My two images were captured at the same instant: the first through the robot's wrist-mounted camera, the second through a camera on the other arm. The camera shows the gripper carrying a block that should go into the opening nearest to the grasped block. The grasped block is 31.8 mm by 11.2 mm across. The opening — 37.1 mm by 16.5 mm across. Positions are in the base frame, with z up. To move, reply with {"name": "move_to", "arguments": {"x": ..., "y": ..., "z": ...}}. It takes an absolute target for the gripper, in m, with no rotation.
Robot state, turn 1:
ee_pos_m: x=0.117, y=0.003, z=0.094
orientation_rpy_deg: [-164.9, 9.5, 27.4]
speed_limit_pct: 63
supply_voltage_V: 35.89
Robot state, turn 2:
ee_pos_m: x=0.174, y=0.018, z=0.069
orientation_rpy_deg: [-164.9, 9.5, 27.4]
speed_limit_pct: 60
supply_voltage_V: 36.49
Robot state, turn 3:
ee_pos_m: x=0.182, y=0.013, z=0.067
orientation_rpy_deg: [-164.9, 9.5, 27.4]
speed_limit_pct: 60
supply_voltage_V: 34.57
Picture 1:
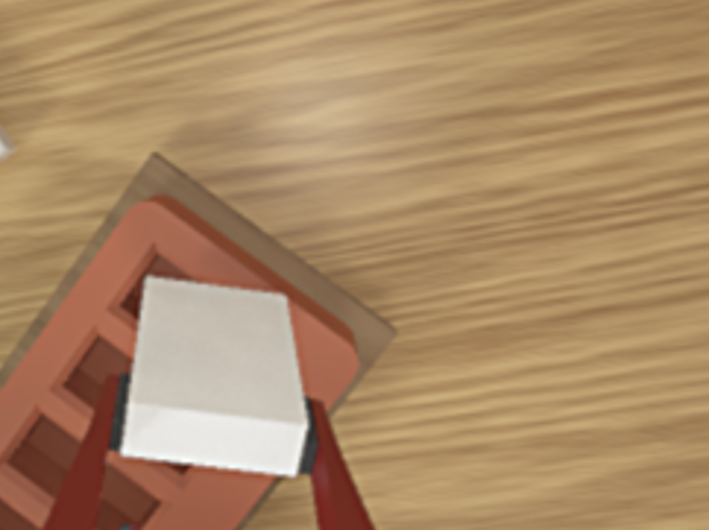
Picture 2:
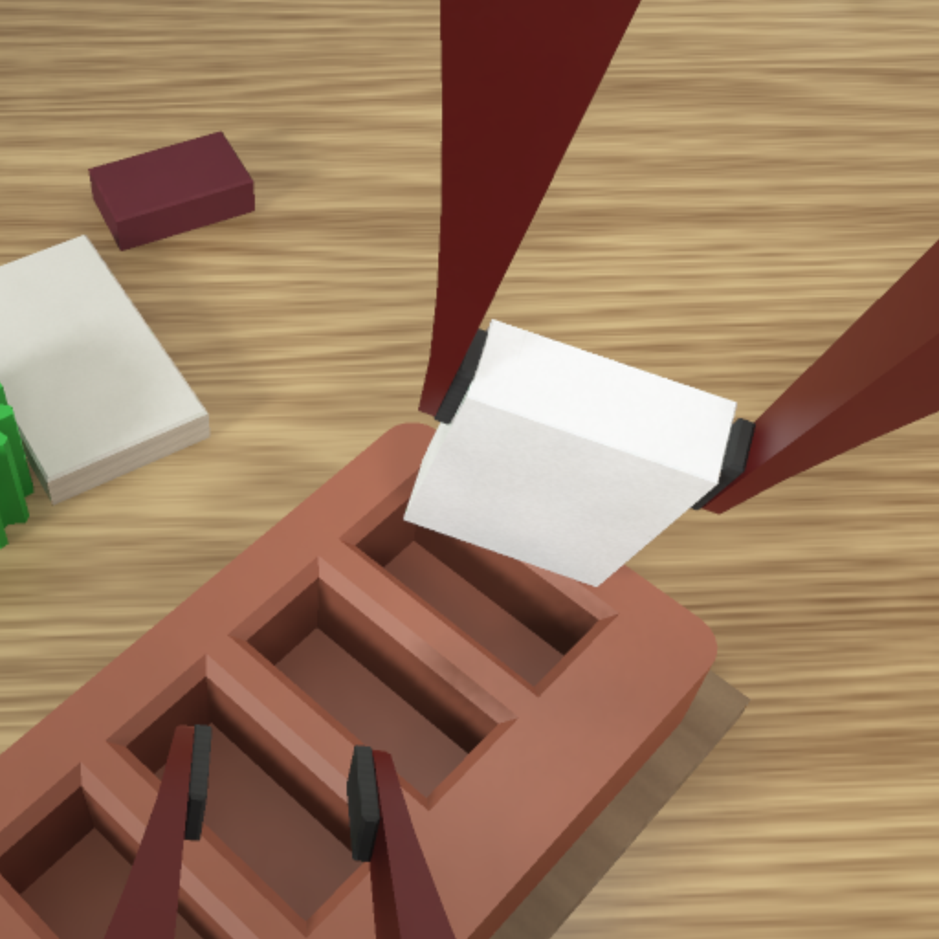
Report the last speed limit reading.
60%
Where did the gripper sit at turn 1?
x=0.117, y=0.003, z=0.094
